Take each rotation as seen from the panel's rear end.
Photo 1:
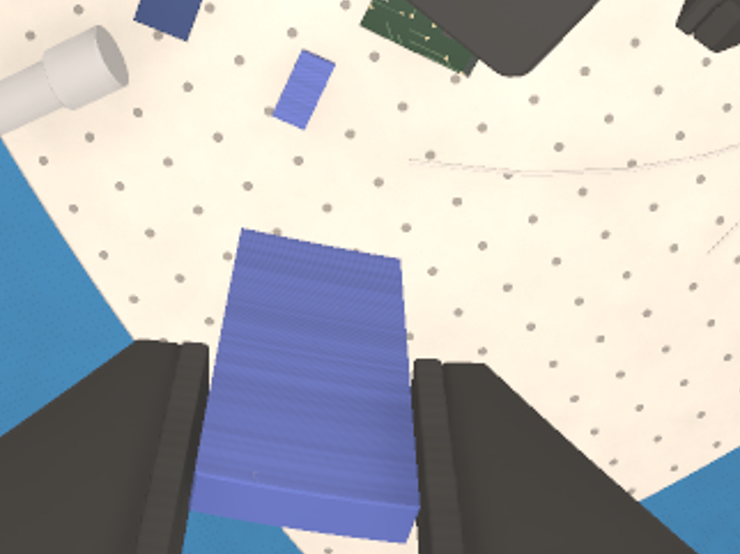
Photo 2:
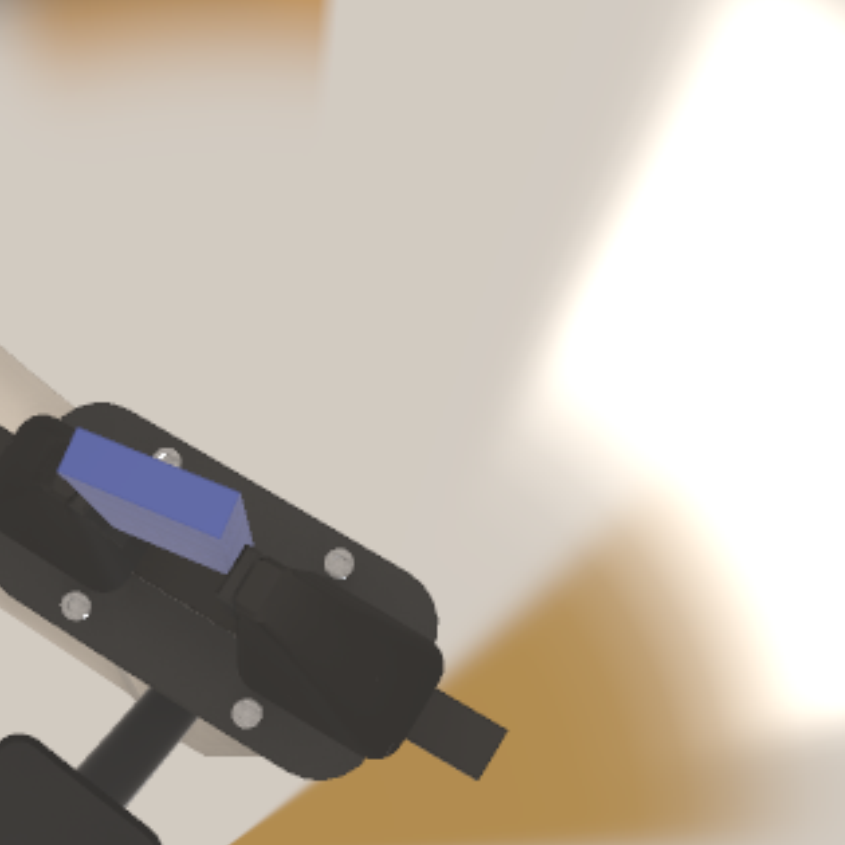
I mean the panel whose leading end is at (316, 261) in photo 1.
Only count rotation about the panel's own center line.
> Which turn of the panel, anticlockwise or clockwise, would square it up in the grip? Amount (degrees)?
8 degrees anticlockwise

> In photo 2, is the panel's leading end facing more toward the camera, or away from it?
toward
